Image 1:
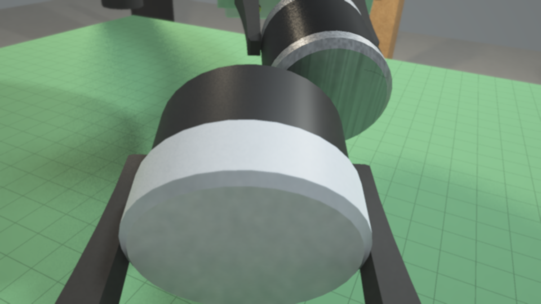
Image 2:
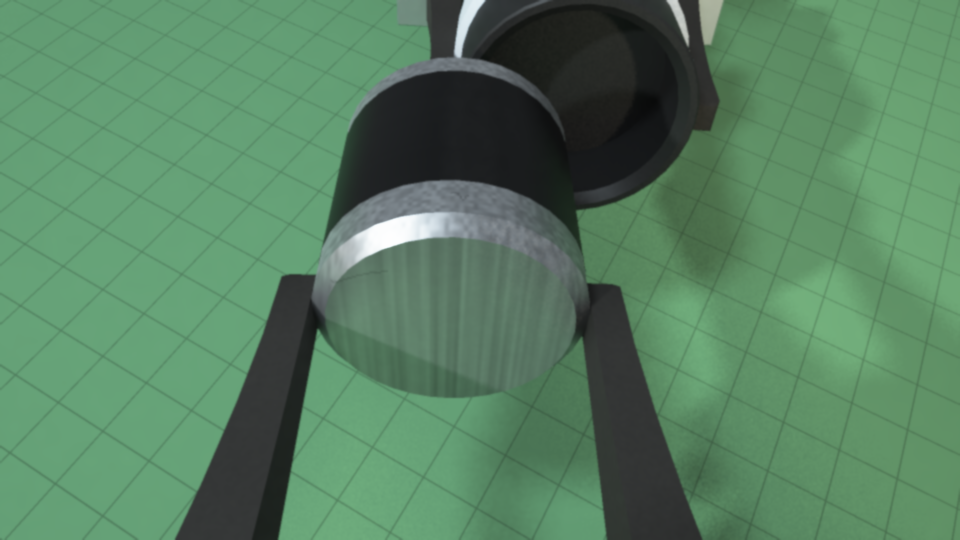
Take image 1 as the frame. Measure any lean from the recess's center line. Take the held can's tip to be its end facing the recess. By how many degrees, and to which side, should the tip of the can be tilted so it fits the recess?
3° to the left
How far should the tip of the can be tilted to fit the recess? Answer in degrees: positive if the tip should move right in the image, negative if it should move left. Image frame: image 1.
-3°
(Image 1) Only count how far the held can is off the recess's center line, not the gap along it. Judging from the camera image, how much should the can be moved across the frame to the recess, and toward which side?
21.2 mm toward the left
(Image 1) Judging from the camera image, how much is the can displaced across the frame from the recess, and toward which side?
21.2 mm toward the right
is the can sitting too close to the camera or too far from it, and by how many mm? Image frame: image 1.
too far from the camera, 2.1 mm
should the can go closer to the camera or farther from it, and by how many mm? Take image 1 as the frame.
closer to the camera, 2.1 mm
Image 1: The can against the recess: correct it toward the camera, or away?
toward the camera
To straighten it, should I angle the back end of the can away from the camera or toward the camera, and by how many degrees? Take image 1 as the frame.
Toward the camera, 3 degrees
